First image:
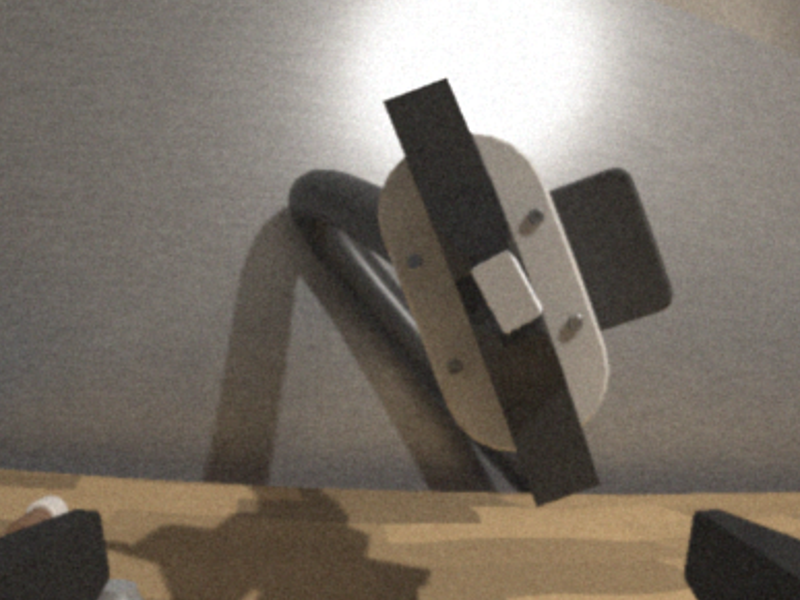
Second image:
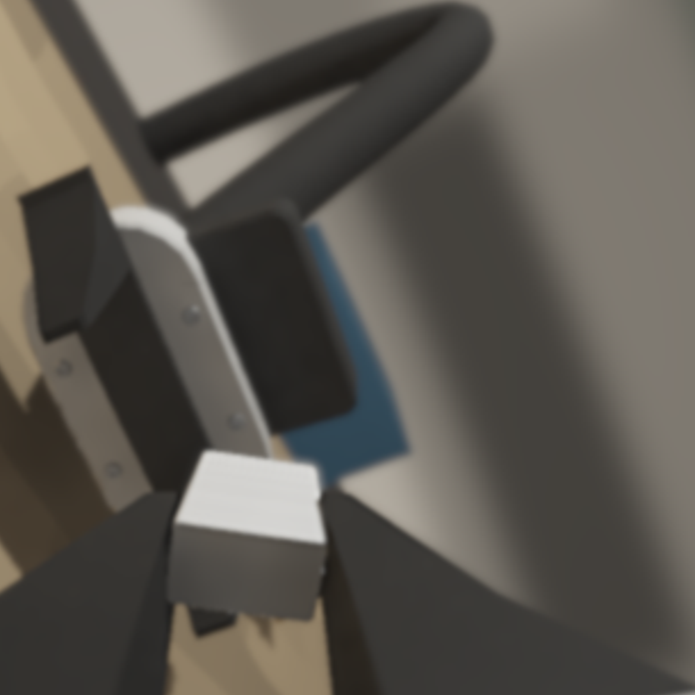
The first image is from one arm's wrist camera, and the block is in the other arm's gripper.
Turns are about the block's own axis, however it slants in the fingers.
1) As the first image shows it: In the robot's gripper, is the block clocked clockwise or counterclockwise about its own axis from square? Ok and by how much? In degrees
counterclockwise, 8°
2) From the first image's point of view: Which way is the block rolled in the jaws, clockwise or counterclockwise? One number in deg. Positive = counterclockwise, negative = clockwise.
8
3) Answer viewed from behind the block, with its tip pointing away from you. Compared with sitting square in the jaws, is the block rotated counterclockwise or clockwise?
clockwise
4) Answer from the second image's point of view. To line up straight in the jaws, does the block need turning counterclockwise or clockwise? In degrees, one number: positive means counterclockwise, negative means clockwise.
8
